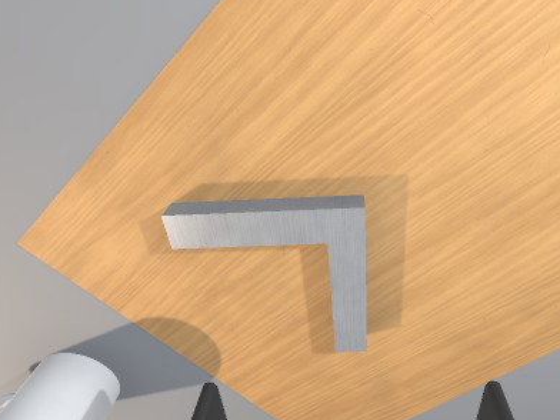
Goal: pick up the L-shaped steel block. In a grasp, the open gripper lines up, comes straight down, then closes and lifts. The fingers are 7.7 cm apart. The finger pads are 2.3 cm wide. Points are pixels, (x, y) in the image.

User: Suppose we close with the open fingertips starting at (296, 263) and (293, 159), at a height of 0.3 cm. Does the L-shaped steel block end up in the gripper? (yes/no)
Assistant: yes
